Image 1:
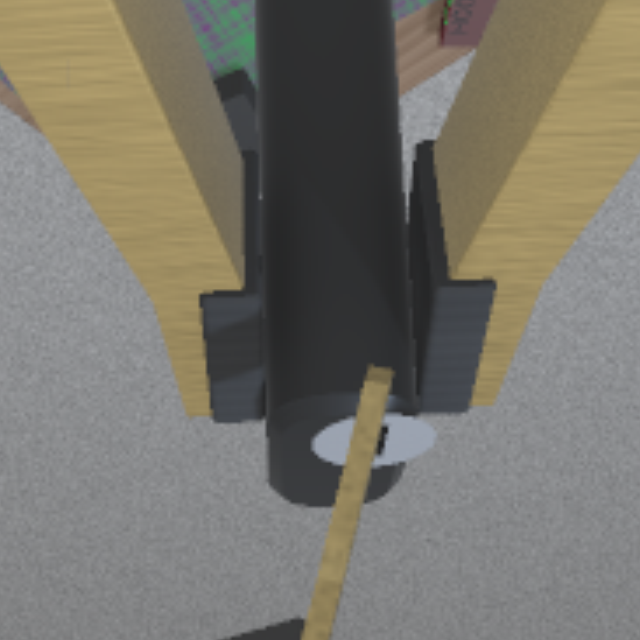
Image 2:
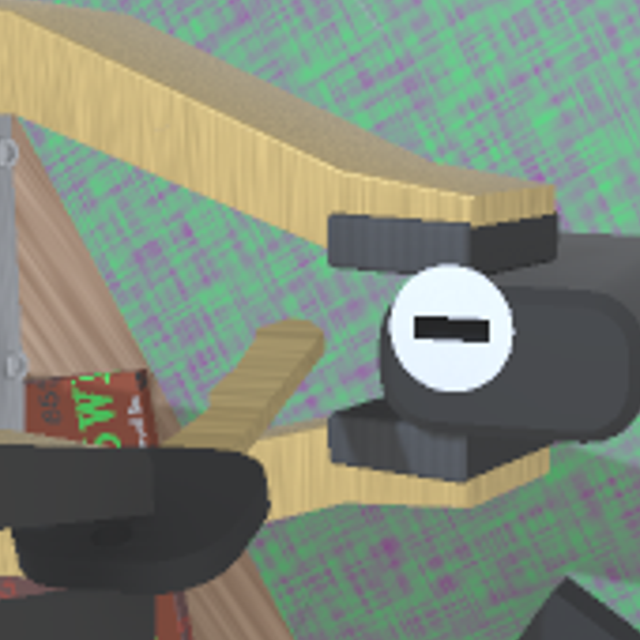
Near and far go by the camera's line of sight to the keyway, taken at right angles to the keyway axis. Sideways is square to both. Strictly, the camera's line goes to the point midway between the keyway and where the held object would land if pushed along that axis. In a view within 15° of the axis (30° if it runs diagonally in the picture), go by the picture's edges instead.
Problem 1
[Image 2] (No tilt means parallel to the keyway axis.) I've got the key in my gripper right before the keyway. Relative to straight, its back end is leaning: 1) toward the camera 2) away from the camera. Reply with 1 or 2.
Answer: 2
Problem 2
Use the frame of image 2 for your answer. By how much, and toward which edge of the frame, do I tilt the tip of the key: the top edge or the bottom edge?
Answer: 13° toward the bottom edge
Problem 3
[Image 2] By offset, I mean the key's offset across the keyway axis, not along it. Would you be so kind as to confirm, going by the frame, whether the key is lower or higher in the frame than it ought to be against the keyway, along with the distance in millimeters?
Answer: Higher, 7.8 mm
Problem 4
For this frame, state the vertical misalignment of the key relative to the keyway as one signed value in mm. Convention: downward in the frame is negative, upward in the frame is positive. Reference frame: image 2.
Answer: +7.8 mm
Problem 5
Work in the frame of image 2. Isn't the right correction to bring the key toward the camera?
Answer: Yes
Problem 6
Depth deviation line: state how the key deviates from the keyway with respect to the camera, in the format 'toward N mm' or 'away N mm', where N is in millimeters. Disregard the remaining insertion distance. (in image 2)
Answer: away 16.3 mm
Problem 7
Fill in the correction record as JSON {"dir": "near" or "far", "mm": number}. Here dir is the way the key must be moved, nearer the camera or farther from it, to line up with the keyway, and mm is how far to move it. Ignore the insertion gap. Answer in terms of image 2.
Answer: {"dir": "near", "mm": 16.3}
